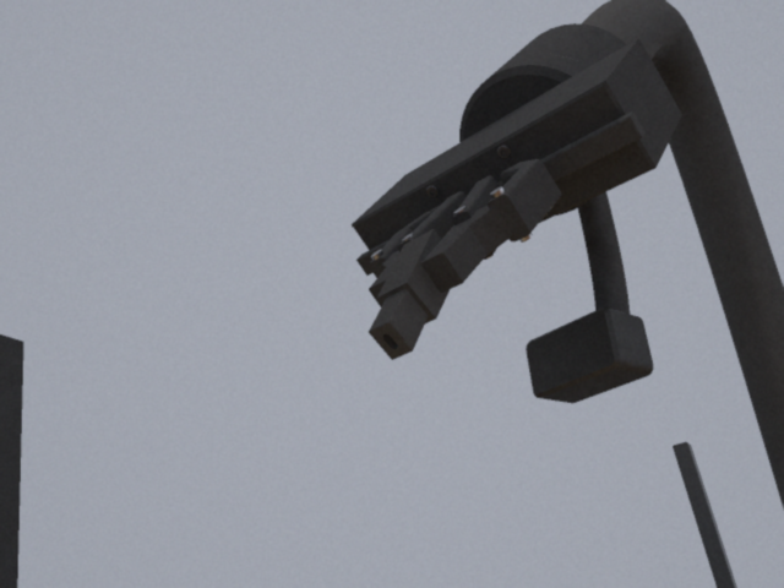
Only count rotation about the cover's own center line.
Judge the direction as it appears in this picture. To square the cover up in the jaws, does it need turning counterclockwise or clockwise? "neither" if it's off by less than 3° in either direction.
neither

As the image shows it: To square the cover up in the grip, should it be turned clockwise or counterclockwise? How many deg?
0°
